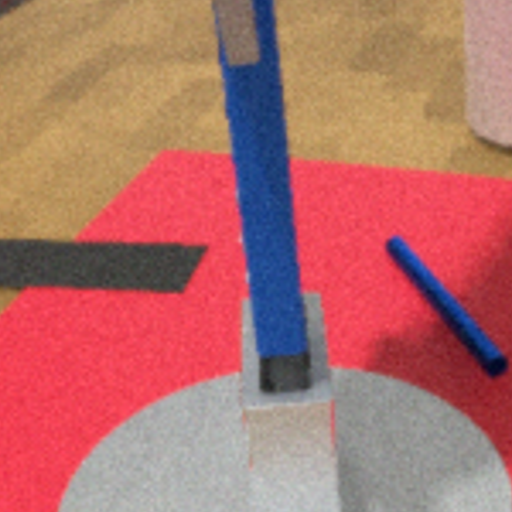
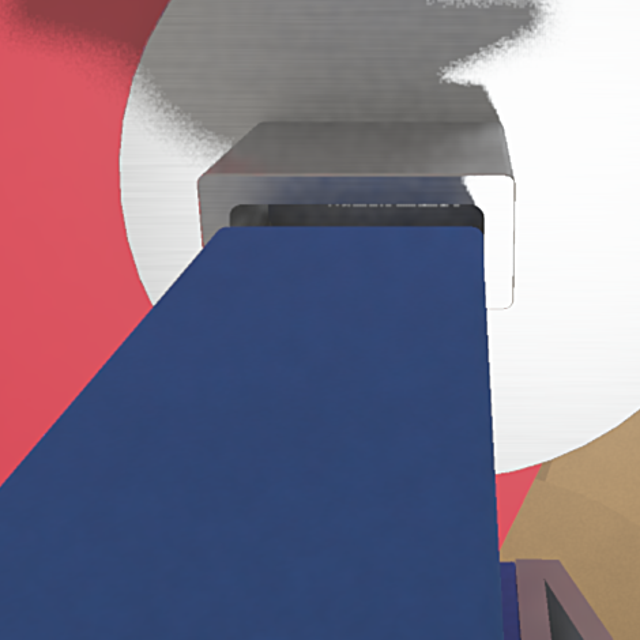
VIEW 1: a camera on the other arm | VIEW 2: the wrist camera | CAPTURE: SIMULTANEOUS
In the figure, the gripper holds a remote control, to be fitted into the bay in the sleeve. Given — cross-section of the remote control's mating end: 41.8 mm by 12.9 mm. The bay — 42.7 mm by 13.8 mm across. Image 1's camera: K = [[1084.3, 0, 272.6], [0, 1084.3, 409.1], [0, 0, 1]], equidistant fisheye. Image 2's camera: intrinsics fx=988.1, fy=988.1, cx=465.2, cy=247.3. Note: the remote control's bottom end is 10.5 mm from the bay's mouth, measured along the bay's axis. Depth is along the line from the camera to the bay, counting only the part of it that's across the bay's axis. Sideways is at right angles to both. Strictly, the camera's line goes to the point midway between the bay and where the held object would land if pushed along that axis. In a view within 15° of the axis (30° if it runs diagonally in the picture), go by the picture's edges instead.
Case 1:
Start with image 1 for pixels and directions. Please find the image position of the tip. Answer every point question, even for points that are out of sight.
[280, 313]
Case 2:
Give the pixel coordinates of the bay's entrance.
[283, 345]
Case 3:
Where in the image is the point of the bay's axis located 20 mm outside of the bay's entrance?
[277, 283]
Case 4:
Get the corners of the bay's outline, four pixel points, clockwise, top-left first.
[257, 305], [304, 301], [313, 390], [260, 394]
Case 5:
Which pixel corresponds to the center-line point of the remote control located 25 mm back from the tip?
[271, 232]
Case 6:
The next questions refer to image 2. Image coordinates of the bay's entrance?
[358, 243]
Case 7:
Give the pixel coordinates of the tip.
[351, 263]
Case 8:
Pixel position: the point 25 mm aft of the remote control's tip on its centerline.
[330, 322]
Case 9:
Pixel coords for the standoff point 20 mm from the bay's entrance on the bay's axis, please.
[344, 283]
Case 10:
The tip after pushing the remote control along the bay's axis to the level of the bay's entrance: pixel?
[358, 243]
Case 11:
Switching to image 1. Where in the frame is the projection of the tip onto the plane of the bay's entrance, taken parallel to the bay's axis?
[283, 345]
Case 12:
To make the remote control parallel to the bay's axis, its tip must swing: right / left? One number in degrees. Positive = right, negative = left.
0.0
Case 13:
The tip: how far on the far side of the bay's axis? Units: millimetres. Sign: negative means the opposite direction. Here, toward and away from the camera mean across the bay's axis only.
0.0
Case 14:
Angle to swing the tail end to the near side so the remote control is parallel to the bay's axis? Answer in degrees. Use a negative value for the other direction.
0.1
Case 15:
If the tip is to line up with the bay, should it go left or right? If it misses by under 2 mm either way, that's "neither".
neither
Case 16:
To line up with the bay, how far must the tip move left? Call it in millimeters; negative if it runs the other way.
0.0
